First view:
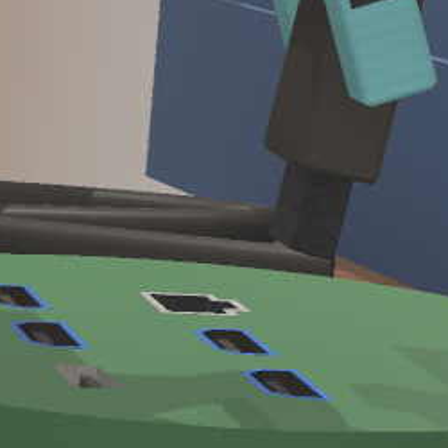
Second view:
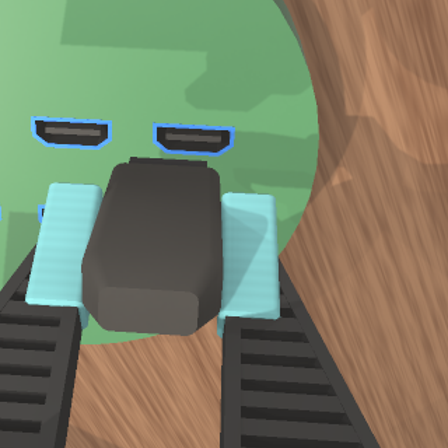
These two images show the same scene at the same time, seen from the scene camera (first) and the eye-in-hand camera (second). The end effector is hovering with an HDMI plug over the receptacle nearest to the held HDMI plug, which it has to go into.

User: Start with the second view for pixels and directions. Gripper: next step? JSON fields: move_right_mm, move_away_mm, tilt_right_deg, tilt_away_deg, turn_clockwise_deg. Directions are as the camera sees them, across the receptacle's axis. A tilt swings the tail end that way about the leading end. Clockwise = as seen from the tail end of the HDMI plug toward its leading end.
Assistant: {"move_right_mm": 4.3, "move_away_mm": 1.3, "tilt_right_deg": 0, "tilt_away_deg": 10, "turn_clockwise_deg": 0}

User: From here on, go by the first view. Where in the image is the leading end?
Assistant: (298, 246)

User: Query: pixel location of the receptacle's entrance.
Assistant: (283, 383)

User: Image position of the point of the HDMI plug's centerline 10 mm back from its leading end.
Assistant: (320, 157)

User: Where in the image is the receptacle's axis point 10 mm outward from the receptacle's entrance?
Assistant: (290, 291)

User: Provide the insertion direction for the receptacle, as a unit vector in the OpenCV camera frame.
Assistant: [-0.09, 0.99, 0.07]

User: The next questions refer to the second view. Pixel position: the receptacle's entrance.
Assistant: (193, 140)

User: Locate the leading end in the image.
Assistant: (168, 169)

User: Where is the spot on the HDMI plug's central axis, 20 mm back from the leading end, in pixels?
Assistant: (161, 217)

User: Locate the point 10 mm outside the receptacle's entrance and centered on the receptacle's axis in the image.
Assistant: (191, 165)

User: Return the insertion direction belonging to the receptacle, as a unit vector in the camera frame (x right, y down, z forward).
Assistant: [0.06, -0.51, 0.86]

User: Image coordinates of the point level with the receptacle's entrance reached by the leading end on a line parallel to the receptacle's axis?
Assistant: (172, 132)

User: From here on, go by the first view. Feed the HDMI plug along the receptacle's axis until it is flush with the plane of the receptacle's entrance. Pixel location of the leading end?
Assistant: (286, 376)

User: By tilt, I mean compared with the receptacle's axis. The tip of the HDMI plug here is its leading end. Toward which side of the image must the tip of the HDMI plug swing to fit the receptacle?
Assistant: Right

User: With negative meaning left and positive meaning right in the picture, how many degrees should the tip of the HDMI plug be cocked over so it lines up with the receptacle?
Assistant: 9°
